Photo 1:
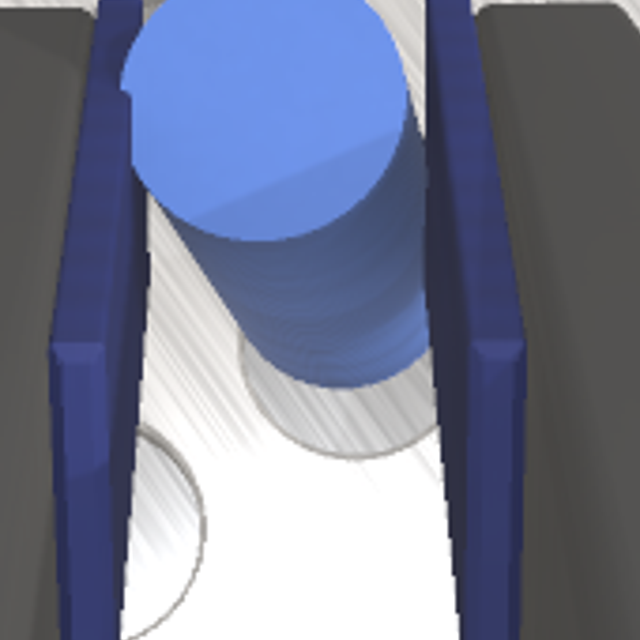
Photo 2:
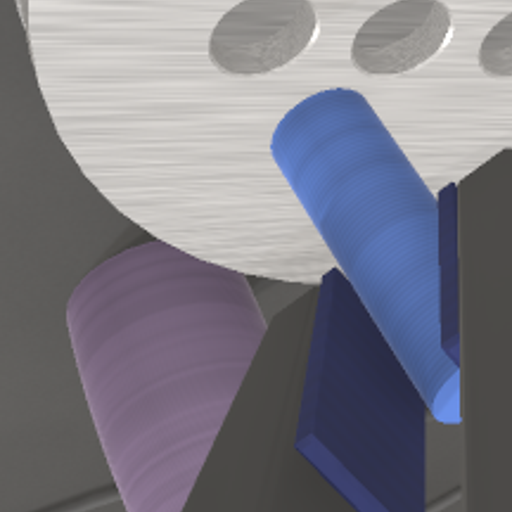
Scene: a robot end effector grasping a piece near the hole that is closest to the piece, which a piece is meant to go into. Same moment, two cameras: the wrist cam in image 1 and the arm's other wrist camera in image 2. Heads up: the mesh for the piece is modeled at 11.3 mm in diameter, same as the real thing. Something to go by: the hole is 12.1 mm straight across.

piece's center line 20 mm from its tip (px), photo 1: (299, 182)
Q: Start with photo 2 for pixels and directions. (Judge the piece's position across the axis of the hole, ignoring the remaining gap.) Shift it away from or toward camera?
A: Toward
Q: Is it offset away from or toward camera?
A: Away
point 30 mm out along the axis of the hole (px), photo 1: (368, 237)
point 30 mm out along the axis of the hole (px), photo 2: (362, 248)
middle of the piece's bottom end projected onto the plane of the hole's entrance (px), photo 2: (276, 35)
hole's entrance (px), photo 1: (354, 341)
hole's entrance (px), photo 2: (264, 36)
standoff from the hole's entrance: 14.5 mm
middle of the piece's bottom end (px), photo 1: (342, 276)
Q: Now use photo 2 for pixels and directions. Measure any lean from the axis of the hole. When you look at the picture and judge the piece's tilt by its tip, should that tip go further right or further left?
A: The tip should go further right.
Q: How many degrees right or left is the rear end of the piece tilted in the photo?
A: 6° right.
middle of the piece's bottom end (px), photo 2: (320, 130)
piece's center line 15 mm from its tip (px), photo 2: (388, 233)
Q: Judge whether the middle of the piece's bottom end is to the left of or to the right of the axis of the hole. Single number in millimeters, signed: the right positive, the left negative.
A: +1.2
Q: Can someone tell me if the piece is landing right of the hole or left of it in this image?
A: It's landing right of it.
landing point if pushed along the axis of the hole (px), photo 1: (337, 322)
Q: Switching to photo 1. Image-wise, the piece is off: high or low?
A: High
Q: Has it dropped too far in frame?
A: No
